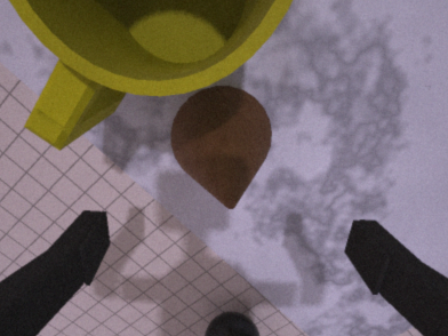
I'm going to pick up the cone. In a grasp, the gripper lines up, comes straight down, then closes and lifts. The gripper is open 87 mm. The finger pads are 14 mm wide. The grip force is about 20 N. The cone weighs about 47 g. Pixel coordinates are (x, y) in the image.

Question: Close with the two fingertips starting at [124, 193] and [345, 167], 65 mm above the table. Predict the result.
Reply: It's held firmly, and lifts cleanly.
